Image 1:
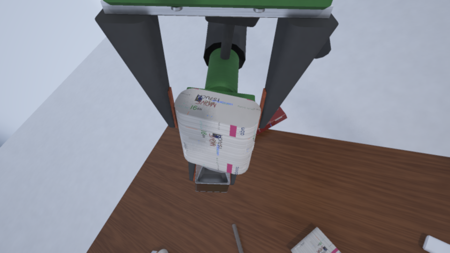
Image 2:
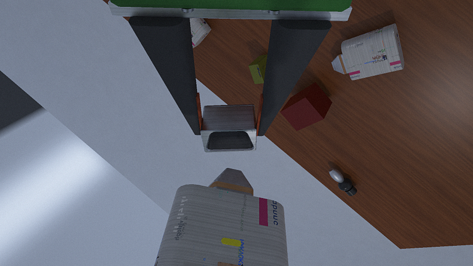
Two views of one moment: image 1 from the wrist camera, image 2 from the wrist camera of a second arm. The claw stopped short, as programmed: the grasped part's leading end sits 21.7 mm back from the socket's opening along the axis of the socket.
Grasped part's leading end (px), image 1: [216, 167]
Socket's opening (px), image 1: [212, 173]
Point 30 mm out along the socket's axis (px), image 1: [215, 160]
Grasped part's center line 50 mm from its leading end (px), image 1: [217, 135]
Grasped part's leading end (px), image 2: [232, 172]
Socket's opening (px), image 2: [229, 141]
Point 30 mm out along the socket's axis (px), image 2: [228, 181]
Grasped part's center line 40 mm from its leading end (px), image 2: [225, 240]
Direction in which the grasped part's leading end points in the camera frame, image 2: [0.08, -0.68, 0.73]
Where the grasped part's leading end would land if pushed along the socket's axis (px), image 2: [232, 145]
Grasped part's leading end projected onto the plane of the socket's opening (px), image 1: [215, 177]
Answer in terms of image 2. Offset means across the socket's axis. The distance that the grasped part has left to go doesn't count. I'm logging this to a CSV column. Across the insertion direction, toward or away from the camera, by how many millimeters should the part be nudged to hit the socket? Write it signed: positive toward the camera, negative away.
3.8
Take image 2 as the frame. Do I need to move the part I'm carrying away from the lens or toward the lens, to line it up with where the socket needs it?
I need to move it toward the lens.
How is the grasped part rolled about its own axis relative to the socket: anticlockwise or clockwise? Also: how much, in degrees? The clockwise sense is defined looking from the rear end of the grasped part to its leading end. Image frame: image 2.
Clockwise, 16.3°
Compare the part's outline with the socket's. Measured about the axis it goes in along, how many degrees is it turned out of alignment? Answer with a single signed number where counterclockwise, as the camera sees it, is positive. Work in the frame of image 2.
-16.3 degrees
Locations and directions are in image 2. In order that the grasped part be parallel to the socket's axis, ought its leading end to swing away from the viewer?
No
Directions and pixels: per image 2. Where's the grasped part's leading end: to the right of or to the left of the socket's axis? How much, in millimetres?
Right, 2.5 mm
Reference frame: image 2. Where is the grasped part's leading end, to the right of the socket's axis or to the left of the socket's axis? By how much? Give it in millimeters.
Right, 2.5 mm
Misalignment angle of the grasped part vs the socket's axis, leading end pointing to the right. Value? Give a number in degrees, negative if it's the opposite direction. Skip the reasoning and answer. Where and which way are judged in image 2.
4.5
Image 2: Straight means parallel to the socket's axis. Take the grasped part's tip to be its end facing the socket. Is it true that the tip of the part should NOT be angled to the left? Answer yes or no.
no
